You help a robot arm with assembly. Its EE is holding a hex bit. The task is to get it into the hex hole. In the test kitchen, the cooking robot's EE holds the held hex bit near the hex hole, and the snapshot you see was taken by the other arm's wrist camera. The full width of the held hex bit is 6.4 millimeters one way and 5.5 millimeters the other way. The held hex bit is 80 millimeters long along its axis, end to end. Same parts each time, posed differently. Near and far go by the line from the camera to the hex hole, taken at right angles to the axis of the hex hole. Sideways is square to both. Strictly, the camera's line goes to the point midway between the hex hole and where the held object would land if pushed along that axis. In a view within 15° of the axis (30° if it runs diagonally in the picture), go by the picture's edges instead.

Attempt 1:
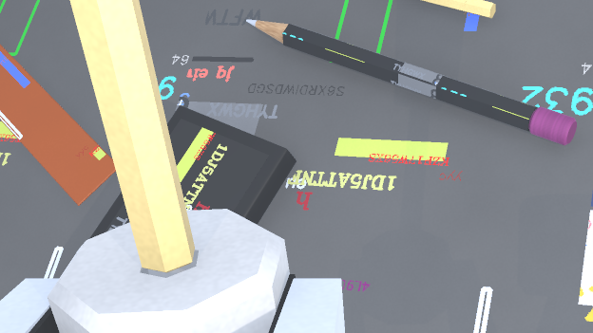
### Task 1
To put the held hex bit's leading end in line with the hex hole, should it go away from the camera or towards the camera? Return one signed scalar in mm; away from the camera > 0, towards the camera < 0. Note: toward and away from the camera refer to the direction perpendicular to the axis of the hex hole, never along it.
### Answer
0.0

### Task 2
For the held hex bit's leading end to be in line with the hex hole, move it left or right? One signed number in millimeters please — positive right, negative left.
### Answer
0.0

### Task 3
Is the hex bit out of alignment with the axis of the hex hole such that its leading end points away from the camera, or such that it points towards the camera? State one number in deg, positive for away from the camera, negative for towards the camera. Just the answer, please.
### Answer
0

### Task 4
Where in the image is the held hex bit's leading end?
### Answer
(169,260)

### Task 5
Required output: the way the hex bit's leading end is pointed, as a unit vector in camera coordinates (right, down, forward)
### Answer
[0.03, 0.85, 0.53]

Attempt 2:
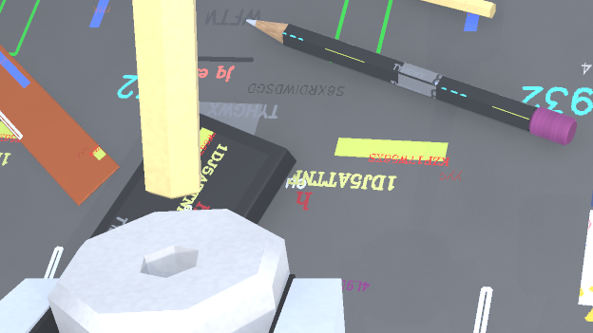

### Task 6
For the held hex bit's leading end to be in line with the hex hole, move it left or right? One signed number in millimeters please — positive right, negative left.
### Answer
-2.3

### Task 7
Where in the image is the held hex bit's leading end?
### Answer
(174,187)

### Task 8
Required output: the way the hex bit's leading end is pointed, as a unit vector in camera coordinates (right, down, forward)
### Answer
[-0.12, 0.86, 0.49]

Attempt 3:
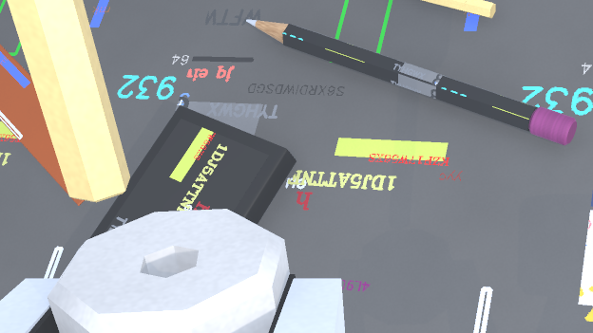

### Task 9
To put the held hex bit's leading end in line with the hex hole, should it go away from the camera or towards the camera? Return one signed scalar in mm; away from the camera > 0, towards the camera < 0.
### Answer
+1.8

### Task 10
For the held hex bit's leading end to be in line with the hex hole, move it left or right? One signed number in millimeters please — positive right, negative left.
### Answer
+4.9

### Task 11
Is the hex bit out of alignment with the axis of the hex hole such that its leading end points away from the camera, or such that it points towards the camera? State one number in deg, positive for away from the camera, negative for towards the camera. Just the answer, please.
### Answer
0

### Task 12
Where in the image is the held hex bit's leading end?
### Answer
(101,190)

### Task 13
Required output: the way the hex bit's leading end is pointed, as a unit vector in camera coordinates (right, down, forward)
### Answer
[0.03, 0.85, 0.53]

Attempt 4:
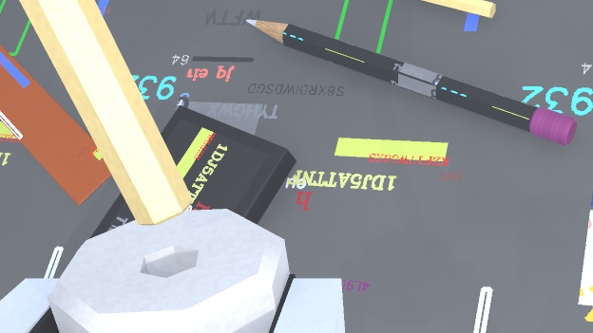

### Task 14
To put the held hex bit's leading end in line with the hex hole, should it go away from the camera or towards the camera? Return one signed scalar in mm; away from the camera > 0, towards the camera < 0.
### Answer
+0.8

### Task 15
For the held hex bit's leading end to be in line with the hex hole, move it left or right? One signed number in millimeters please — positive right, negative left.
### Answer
-0.9

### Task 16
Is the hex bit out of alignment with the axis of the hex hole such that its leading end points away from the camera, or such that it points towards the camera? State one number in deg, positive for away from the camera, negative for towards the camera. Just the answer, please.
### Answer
-12

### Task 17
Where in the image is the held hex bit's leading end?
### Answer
(167,214)

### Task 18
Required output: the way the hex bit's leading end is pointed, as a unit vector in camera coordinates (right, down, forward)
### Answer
[0.31, 0.86, 0.40]

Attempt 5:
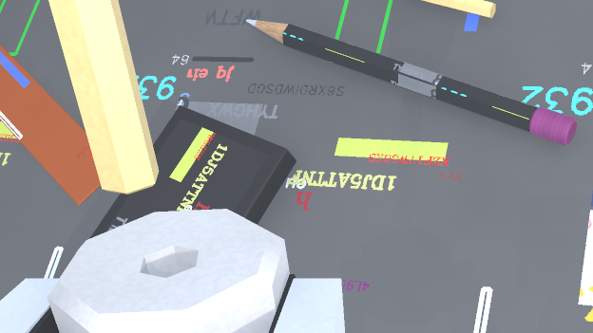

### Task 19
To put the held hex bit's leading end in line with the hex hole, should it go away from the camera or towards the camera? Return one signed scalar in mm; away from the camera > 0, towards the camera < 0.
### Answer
-1.5

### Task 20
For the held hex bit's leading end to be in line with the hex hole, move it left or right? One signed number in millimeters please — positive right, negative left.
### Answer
+1.9

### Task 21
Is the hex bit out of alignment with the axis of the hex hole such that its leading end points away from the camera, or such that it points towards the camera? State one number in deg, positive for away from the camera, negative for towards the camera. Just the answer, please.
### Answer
0

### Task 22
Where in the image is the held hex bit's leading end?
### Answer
(131,182)

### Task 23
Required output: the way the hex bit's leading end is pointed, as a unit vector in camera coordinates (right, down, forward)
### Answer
[0.03, 0.85, 0.53]

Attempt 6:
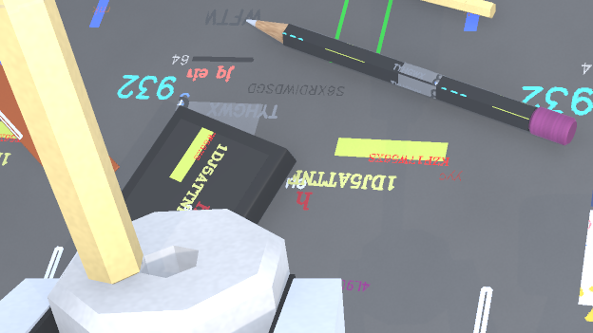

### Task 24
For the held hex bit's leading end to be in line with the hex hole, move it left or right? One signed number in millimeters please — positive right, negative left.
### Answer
+5.6

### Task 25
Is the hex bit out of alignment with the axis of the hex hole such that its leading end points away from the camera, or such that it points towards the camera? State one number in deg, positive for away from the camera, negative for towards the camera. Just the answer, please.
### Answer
+3

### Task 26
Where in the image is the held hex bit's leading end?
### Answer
(117,269)

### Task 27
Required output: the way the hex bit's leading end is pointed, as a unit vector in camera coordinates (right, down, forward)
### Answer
[0.06, 0.81, 0.59]

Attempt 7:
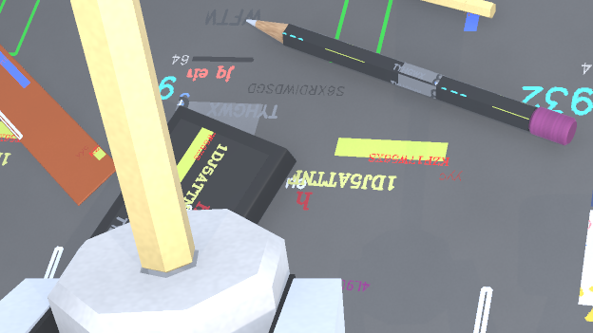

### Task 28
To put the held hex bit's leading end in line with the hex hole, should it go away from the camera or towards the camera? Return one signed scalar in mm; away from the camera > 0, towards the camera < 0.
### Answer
0.0

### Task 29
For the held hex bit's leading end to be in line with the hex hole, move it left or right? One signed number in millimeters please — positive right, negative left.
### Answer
0.0

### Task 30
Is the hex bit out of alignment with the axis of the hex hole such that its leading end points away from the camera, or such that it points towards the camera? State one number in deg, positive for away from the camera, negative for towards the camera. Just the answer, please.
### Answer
0

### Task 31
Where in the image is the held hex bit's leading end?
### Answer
(169,260)

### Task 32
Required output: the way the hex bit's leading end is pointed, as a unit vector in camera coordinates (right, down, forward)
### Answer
[0.03, 0.85, 0.53]

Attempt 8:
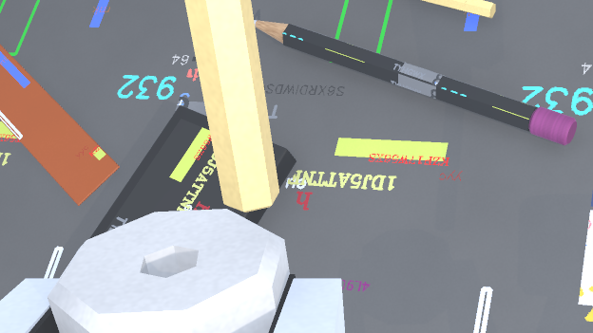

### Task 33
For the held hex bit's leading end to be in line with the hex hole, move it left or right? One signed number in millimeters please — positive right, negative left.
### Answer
-10.2

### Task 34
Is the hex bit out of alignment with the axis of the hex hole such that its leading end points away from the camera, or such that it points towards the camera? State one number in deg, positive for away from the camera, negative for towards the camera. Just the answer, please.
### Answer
0

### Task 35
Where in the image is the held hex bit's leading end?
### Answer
(252,200)

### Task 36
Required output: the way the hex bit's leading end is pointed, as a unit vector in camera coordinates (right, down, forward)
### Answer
[0.02, 0.85, 0.53]
